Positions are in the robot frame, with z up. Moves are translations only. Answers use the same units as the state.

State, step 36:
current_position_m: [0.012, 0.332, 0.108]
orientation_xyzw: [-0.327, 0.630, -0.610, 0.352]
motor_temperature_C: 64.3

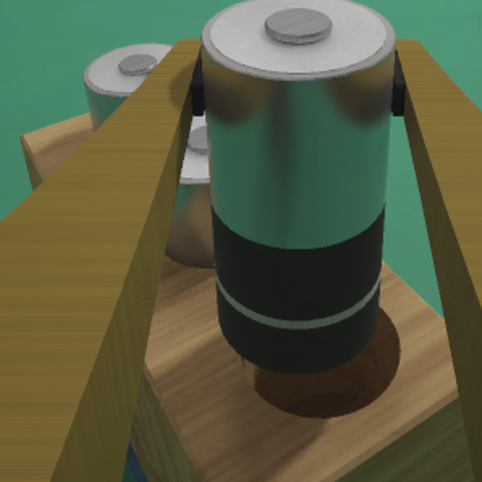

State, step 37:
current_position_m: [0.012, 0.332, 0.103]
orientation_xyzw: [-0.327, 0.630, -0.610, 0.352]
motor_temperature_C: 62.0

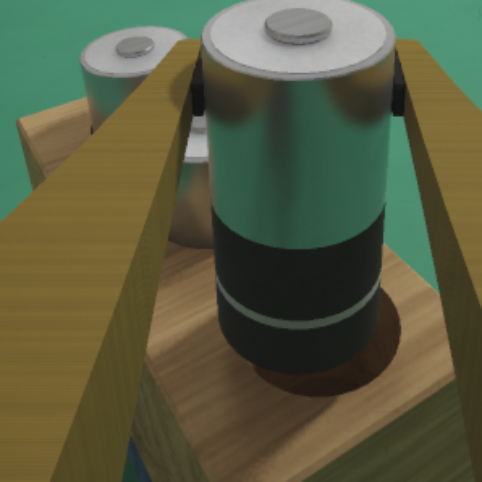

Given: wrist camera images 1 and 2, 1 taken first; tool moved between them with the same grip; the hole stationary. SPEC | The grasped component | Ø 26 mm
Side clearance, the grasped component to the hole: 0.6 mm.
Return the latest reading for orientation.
[-0.327, 0.630, -0.610, 0.352]
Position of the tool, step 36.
[0.012, 0.332, 0.108]
